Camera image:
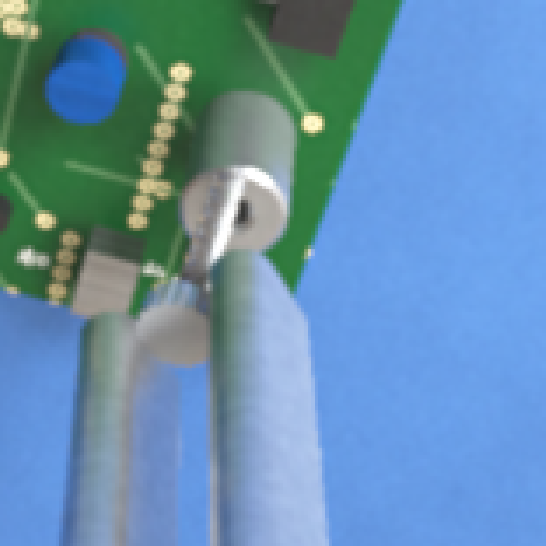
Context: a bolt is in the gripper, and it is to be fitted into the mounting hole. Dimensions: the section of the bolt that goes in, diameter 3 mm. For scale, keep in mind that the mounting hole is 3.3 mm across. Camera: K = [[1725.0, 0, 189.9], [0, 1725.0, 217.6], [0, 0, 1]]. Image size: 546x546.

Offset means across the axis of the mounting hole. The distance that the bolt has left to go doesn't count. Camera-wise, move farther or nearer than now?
Farther
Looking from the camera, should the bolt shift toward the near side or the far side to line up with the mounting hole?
Far side
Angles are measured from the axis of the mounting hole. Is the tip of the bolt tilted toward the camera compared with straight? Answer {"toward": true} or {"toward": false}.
{"toward": true}
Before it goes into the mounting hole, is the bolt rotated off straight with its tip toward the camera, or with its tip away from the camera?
It's rotated with its tip toward the camera.
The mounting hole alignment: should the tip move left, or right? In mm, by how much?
right, 0.8 mm
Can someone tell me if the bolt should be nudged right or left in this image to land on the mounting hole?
It should be nudged right.
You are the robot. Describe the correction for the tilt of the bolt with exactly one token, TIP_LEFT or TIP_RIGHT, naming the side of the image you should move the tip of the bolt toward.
TIP_LEFT
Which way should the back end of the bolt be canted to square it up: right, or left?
It should be canted right.
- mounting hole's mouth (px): x=233, y=214
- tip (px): x=230, y=178
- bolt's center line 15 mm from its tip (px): x=195, y=281
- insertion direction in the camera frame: [0.10, -0.56, 0.82]
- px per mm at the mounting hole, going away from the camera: 8.7
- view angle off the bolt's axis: 39°
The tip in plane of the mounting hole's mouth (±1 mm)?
yes
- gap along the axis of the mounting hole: 0.3 mm
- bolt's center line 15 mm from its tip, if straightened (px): x=215, y=273
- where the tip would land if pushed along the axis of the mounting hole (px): x=230, y=176
